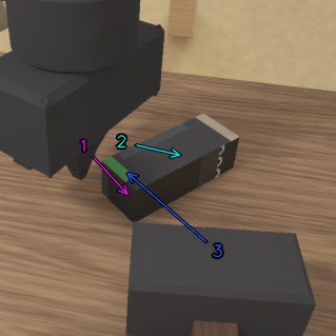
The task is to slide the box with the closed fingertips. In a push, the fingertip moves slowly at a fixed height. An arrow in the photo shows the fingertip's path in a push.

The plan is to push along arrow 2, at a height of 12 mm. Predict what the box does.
It slides, and turns clockwise by about 20° (seen from above).
